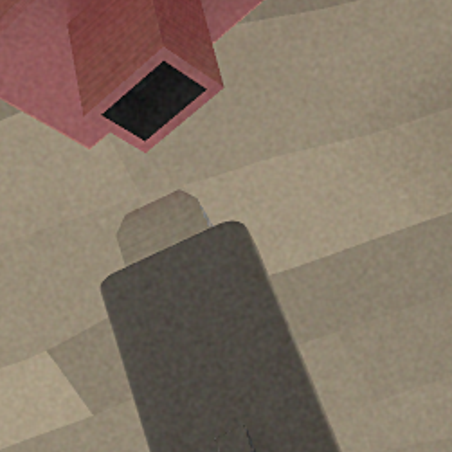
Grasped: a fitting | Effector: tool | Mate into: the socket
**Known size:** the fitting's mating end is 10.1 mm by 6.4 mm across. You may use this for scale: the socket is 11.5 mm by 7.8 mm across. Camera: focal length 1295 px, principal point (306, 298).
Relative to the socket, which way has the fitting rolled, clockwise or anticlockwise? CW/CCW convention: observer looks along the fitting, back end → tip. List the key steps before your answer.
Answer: Across its tip, its midline runs from (132, 225) to (186, 200)
Matched to the socket, that would run from (139, 230) to (179, 194)
So it's rolled about 24° clockwise
So: clockwise

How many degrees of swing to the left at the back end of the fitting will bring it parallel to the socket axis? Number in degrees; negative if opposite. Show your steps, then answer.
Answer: Tip at (159, 212)
30 mm back along its center line: (234, 420)
If it were straight, that would be at (205, 429)
The difference has a component of 30.4 px to the right
At about 9.85 px/mm, that's 30.4 / 9.85 = 3.1 mm
Its back end leans asin(3.1 / 30) = 6° that way, so its tip points to the left
So: 6

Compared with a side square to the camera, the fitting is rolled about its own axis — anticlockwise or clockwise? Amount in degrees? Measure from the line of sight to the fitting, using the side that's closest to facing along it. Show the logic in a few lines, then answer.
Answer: Across its tip, its midline runs from (132, 225) to (186, 200)
Square to the camera, that would run from (131, 222) to (187, 202)
So it's rolled about 8° anticlockwise
So: 8 degrees anticlockwise

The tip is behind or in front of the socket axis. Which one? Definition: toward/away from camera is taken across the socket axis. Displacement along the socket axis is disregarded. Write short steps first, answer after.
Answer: Tip at (159, 212), socket at (154, 102)
Gap along the axis ≈ 21.2 mm
Pushed straight in, it lands at (132, 88)
Its miss has a component of 17.9 px toward the viewer
Scale that way ≈ 5.84 px/mm
Offset = 17.9 / 5.84 = 3.1 mm
So: in front

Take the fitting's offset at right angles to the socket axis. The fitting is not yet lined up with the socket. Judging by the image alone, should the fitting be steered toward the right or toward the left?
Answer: Toward the right

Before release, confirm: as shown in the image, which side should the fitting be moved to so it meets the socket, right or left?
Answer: Right

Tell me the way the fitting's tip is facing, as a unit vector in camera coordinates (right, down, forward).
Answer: [-0.32, -0.74, 0.59]

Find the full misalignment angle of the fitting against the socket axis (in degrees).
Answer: 6
